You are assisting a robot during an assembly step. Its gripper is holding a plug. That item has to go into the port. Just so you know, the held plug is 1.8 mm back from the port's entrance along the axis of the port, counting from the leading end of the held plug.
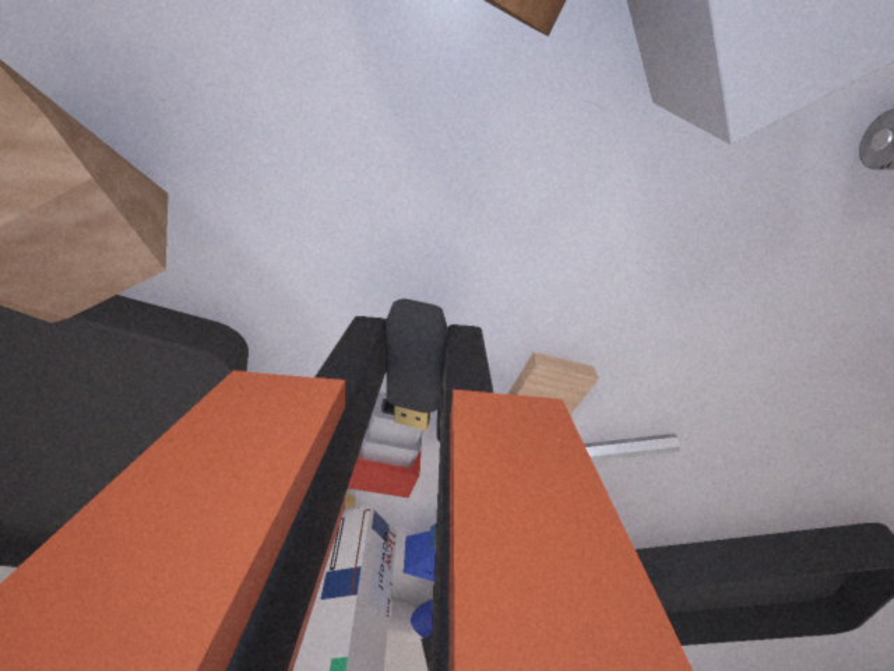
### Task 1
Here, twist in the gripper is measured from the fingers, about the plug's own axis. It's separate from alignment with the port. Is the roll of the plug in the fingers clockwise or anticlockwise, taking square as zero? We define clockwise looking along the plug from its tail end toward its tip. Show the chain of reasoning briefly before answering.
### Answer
Across its tip, its midline runs from [396, 418] to [428, 426]
Square in the fingers, that would run from [395, 421] to [428, 423]
So it's rolled about 12° clockwise
So: Clockwise
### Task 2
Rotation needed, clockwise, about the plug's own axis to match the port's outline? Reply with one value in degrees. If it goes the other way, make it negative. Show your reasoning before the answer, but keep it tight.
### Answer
Across its tip, its midline runs from [396, 418] to [428, 426]
Matched to the port, that would run from [395, 421] to [428, 423]
So it's rolled about 14° clockwise
So: -14
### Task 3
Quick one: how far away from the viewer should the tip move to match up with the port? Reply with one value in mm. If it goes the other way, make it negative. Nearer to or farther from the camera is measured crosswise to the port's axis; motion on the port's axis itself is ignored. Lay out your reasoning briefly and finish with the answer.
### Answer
Tip at [412, 422], port at [401, 408]
Gap along the axis ≈ 1.8 mm
Pushed straight in, it lands at [410, 425]
Its miss has a component of 11.9 px toward the viewer
Scale that way ≈ 2.12 px/mm
Offset = 11.9 / 2.12 = 5.6 mm
So: 5.6
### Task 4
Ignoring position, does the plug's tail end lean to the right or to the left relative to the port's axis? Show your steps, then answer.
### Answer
Tip at [412, 422]
50 mm back along its center line: [417, 310]
If it were straight, that would be at [455, 317]
The difference has a component of 38.3 px to the left
At about 3.49 px/mm, that's 38.3 / 3.49 = 11.0 mm
Its tail end leans asin(11.0 / 50) = 13° that way, so its tip points to the right
So: Left
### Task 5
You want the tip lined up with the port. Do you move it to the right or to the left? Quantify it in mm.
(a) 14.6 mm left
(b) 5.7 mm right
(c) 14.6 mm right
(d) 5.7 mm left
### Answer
d
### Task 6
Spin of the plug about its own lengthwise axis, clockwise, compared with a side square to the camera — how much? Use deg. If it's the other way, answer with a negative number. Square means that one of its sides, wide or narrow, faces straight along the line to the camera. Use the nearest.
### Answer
16
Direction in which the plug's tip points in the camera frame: [-0.08, 0.77, 0.63]
